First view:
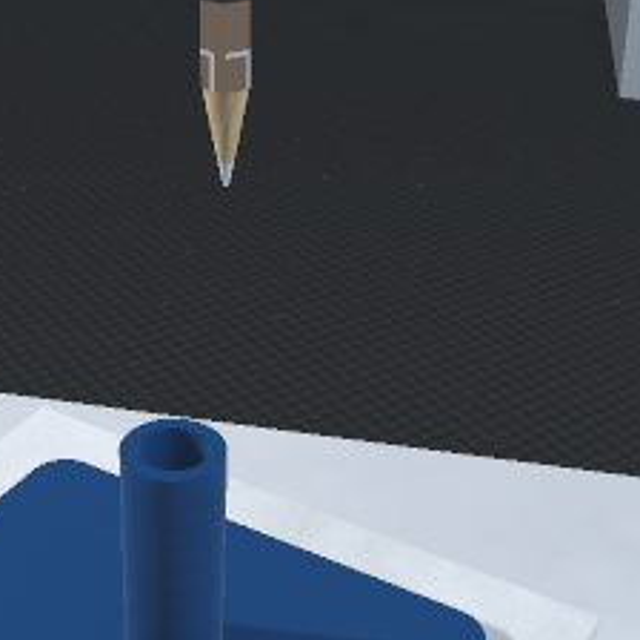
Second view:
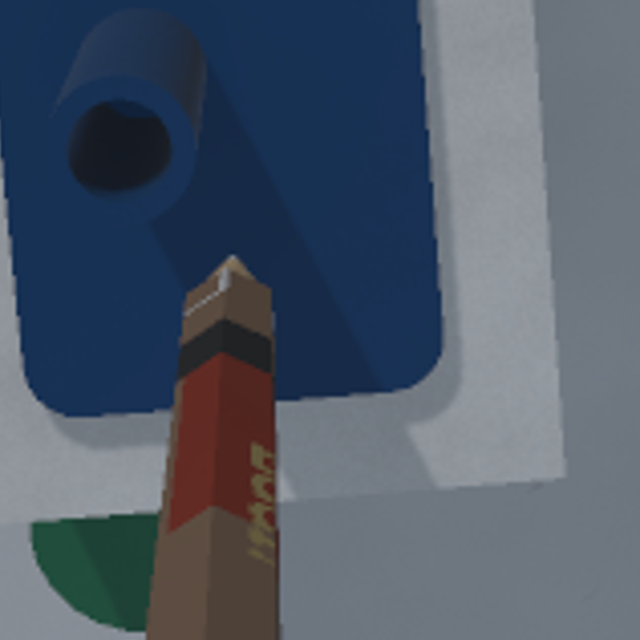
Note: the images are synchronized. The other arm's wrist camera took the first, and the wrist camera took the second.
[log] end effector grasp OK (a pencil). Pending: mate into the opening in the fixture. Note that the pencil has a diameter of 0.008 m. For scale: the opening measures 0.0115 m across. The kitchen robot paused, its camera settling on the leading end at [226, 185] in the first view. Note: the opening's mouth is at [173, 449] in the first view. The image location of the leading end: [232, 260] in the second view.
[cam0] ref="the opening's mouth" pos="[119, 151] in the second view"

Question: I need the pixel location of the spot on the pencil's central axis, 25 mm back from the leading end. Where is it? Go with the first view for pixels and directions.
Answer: [225, 23]
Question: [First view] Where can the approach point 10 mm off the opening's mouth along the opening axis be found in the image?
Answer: [172, 395]
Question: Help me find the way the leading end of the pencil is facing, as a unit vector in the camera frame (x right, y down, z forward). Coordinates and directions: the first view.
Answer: [0.04, 0.84, 0.54]
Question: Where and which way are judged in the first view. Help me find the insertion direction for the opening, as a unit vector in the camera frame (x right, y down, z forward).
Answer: [0.03, 0.84, 0.55]
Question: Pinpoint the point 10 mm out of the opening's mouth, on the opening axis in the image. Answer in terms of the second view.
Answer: [113, 174]
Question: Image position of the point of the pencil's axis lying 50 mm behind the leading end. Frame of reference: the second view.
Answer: [222, 474]
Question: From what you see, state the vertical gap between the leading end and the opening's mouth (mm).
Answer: 40 mm
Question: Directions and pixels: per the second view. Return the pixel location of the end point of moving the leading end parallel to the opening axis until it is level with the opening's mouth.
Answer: [237, 152]
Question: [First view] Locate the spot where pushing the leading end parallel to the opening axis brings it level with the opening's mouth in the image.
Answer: [222, 412]
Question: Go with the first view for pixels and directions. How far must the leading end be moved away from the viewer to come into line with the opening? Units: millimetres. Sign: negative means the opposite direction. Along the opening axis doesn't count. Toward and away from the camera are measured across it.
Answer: -10
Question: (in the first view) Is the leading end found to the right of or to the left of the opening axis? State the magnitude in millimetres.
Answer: right, 8 mm
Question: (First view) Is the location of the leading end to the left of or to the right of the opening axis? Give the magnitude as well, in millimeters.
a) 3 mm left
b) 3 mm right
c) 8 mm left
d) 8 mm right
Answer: d
